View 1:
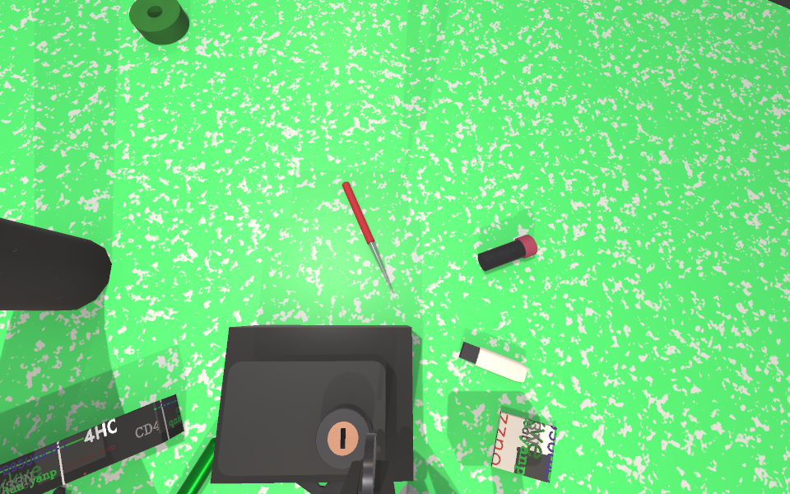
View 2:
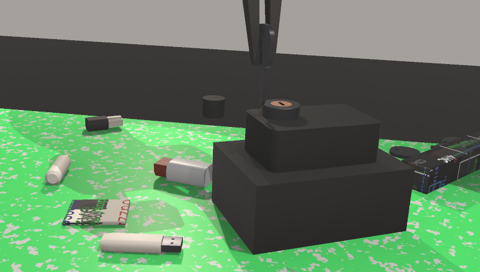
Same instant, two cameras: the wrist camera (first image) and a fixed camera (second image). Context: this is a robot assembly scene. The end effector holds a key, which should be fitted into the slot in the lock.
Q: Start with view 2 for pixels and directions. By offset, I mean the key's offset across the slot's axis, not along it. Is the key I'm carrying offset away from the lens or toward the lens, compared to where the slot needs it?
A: It's offset toward the lens.
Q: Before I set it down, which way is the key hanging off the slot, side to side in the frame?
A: Left
